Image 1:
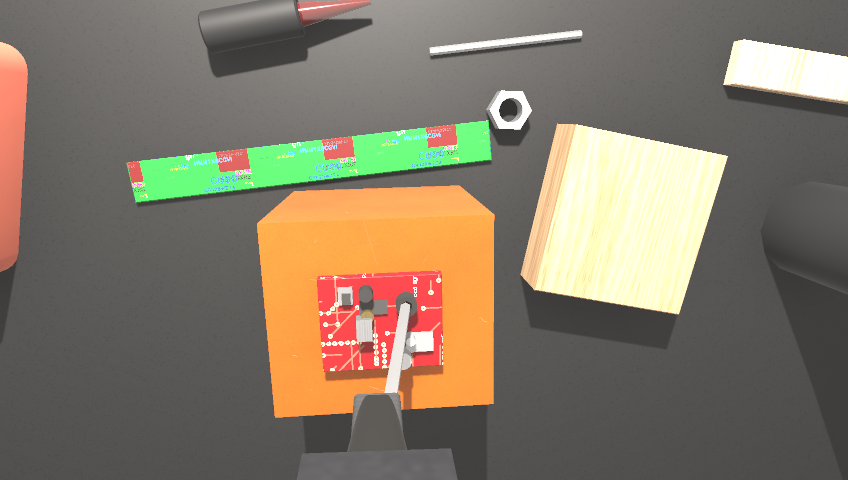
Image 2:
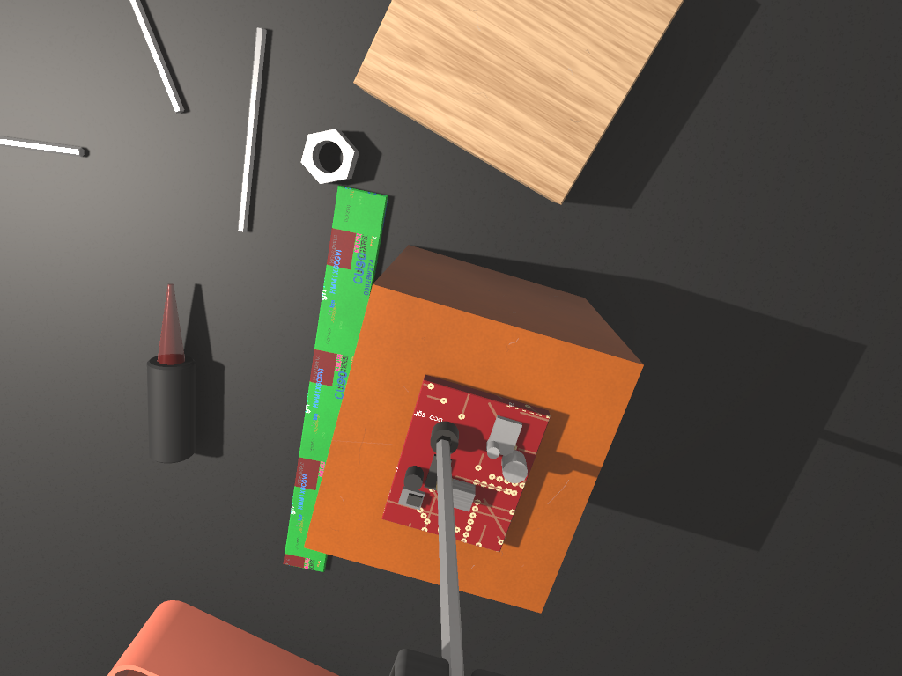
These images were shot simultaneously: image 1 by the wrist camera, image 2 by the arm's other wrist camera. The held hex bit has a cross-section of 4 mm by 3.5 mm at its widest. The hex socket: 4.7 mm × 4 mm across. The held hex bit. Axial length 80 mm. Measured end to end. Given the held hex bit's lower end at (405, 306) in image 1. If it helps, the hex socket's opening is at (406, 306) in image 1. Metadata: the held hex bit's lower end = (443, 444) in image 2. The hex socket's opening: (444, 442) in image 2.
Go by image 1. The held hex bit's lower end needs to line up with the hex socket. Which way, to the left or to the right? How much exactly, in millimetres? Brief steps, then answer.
Leading end at (405, 306), hex socket at (406, 306)
Gap along the axis ≈ 0.4 mm
Pushed straight in, it lands at (405, 306)
Its miss has a component of 1.2 px to the left
Scale that way ≈ 2.69 px/mm
Offset = 1.2 / 2.69 = 0.4 mm
=> Right, 0.4 mm
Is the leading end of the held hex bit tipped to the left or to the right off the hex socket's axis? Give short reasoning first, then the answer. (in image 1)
Leading end at (405, 306)
30 mm back along its center line: (398, 349)
If it were straight, that would be at (410, 339)
The difference has a component of 13.3 px to the left
At about 3.15 px/mm, that's 13.3 / 3.15 = 4.2 mm
Its back end leans asin(4.2 / 30) = 8° that way, so its leading end points to the right
=> Right
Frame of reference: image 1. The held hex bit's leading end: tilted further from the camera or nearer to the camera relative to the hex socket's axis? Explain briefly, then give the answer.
Leading end at (405, 306)
30 mm back along its center line: (398, 349)
If it were straight, that would be at (410, 339)
The difference has a component of 9.1 px further from the camera
At about 2.93 px/mm, that's 9.1 / 2.93 = 3.1 mm
Its back end leans asin(3.1 / 30) = 6° that way, so its leading end points nearer to the camera
=> Nearer
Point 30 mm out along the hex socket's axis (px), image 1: (411, 339)
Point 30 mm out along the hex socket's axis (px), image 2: (437, 501)
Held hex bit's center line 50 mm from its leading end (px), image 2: (449, 591)
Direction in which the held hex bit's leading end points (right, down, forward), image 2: [-0.04, -0.42, 0.91]
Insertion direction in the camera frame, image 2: [0.04, -0.27, 0.96]
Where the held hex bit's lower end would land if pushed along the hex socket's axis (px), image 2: (443, 444)
